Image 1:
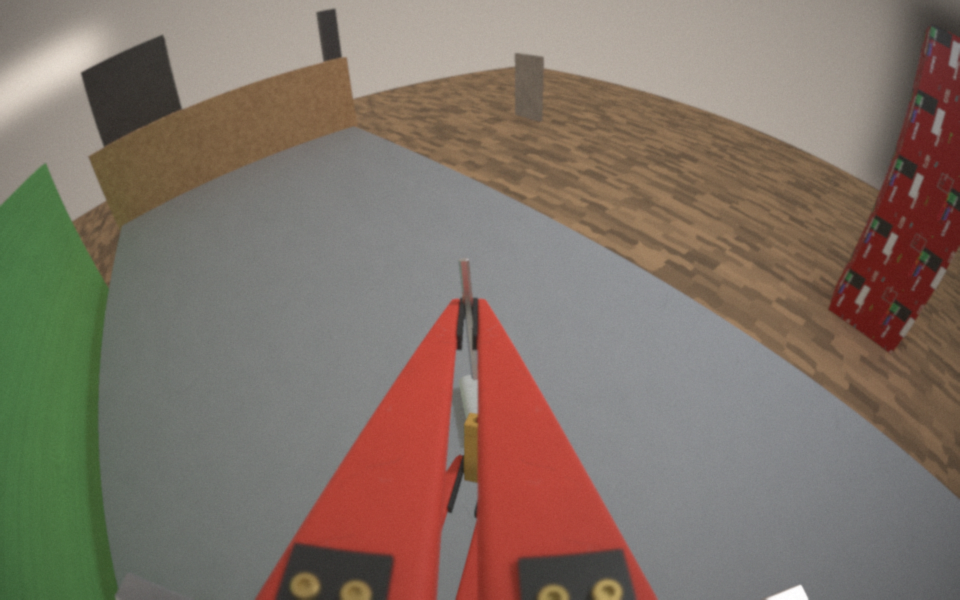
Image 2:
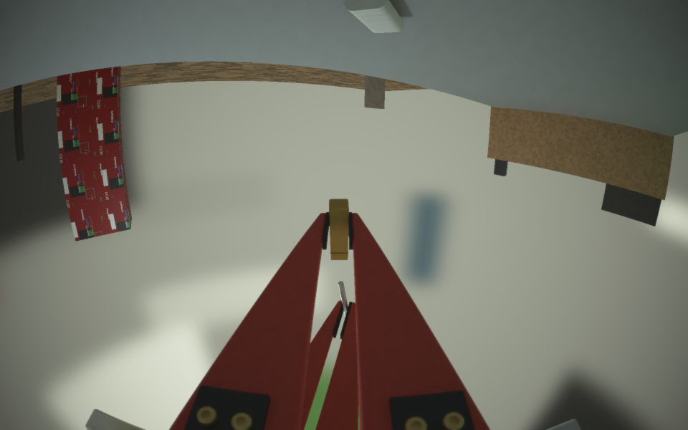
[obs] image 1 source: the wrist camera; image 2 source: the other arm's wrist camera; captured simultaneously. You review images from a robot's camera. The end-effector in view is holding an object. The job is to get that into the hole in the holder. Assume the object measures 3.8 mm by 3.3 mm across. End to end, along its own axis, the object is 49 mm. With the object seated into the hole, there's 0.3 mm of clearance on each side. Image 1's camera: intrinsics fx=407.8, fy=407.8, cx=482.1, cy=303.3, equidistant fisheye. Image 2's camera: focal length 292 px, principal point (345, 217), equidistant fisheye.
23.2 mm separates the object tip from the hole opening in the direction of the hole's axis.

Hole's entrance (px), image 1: (477, 419)
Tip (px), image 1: (476, 378)
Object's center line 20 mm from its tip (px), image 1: (471, 333)
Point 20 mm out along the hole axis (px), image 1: (478, 382)
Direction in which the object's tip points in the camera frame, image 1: [0.08, 0.93, 0.36]
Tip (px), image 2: (340, 282)
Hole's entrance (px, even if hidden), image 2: (339, 254)
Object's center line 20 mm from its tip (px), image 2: (344, 301)
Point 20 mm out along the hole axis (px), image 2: (339, 277)
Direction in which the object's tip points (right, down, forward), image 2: [-0.11, -0.78, -0.61]
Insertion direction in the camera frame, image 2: [0.01, -0.79, -0.61]
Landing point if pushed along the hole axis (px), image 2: (340, 257)
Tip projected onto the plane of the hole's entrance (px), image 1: (474, 422)
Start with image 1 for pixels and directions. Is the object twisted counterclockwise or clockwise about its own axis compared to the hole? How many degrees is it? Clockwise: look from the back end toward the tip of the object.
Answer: Can't tell exactly from this view: somewhere between 8 deg clockwise and 35 deg counterclockwise. A closer look or another angle would help.
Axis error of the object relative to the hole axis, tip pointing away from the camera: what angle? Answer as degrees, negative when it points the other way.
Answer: -2
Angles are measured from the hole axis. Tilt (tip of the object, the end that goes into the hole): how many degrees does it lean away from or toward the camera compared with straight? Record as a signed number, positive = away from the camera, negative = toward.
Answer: -2°
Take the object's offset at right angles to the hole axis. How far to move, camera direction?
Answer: 2.0 mm away from the camera.
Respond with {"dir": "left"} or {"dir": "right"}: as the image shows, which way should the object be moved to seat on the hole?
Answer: {"dir": "right"}
